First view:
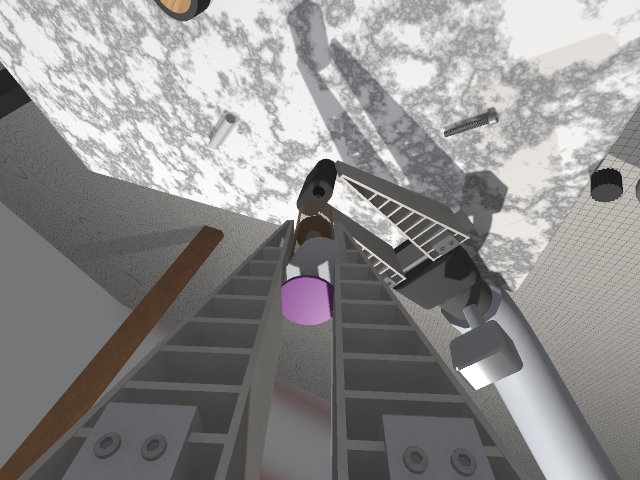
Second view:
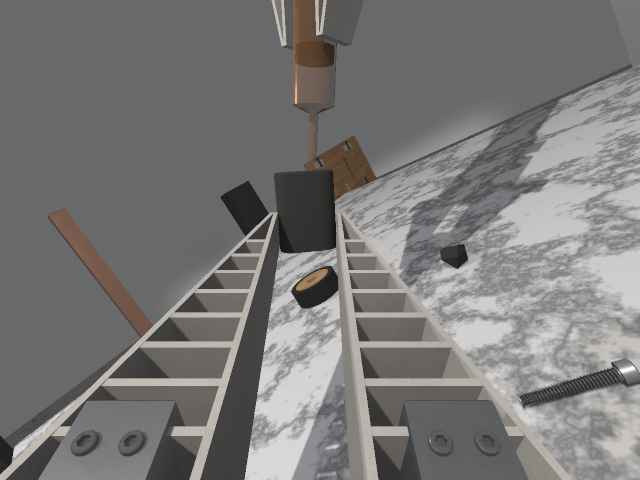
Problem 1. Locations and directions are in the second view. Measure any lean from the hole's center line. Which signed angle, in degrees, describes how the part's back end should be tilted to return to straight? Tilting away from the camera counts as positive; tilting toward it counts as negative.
+2°
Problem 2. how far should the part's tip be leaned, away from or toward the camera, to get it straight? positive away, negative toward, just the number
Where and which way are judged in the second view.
-2°
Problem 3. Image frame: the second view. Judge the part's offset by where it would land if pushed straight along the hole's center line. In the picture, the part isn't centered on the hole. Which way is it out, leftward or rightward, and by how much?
Leftward, 1.1 mm
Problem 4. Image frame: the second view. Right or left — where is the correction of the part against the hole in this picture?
Right
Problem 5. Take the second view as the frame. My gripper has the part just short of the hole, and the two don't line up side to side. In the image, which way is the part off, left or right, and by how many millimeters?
Left, 1.1 mm
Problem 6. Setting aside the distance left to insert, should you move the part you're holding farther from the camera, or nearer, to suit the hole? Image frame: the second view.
Farther
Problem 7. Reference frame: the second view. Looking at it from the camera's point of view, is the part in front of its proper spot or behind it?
front
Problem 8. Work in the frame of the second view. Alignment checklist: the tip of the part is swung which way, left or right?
left
